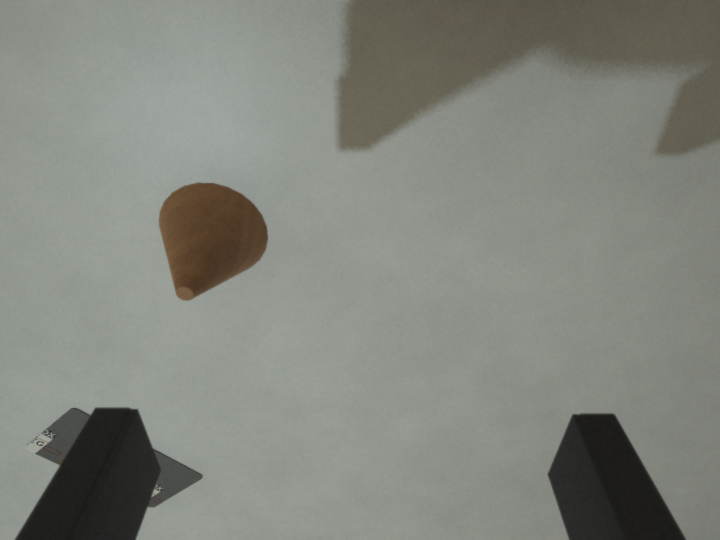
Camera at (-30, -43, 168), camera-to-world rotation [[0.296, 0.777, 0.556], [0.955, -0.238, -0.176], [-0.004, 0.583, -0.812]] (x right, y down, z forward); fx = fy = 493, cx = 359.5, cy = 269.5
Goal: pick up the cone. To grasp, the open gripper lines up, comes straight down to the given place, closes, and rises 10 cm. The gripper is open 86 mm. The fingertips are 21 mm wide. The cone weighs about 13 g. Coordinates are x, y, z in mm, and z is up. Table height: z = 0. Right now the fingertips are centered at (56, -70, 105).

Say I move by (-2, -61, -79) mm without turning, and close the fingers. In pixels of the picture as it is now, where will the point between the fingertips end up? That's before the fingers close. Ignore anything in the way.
(196, 279)

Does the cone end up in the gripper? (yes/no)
yes

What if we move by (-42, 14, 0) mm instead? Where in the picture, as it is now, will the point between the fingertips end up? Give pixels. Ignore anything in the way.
(357, 271)

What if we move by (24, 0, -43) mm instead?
(380, 366)
